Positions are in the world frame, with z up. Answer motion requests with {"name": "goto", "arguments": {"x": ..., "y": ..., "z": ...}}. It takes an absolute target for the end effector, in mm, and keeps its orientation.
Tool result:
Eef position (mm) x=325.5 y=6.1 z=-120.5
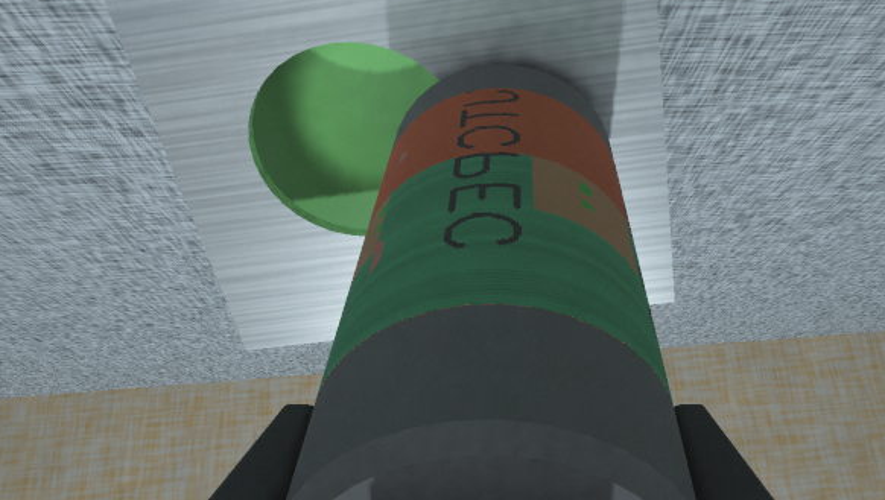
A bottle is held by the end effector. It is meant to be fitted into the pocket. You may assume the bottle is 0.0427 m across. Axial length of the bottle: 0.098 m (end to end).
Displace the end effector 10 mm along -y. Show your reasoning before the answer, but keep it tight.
Now at x=325.5 y=6.1 z=-120.5
Move by x=0.0 y=-10.0 z=0.0
x: 325.5 + 0.0 = 325.5
y: 6.1 - 10.0 = -3.9
z: -120.5 + 0.0 = -120.5
Final answer: {"name": "goto", "arguments": {"x": 325.5, "y": -3.9, "z": -120.5}}
